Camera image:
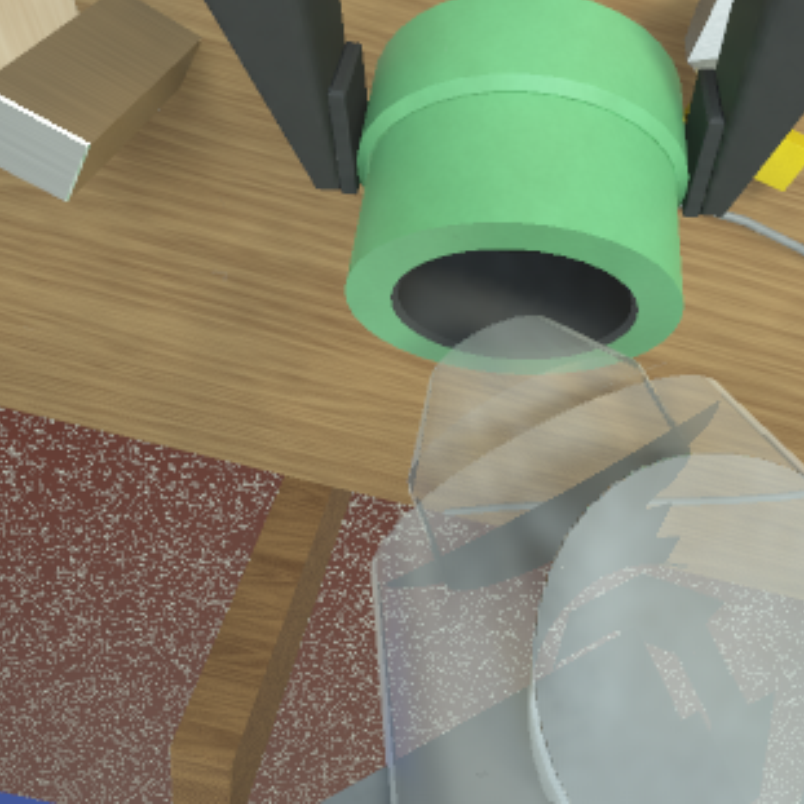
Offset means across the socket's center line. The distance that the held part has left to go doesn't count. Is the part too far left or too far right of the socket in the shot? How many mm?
Left, 2 mm
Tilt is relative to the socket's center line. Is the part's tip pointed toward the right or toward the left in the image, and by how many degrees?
Toward the left, 28°
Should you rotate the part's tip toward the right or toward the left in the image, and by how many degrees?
Toward the right, 28°
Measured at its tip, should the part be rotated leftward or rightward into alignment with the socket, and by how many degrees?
Rightward, 28°
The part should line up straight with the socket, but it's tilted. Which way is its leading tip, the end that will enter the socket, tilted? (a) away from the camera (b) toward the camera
a
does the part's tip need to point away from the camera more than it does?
no
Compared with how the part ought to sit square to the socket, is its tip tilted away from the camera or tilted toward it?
Away from the camera
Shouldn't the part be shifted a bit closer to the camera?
No
